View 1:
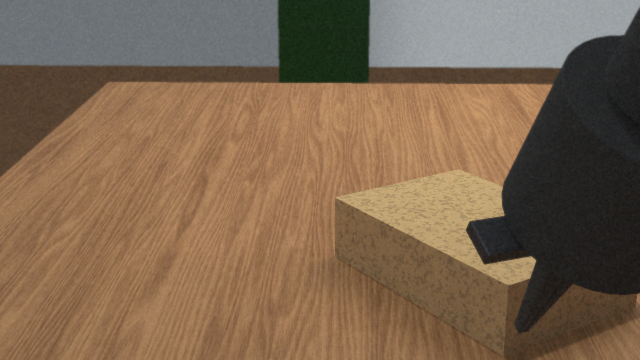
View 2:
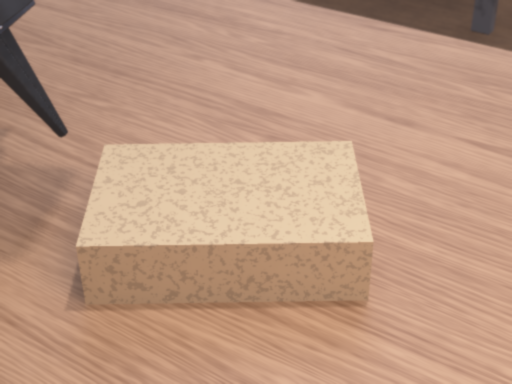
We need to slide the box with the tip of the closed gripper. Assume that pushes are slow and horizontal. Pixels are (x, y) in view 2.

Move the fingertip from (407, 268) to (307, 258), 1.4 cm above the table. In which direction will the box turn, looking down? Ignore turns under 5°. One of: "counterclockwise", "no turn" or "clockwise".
clockwise
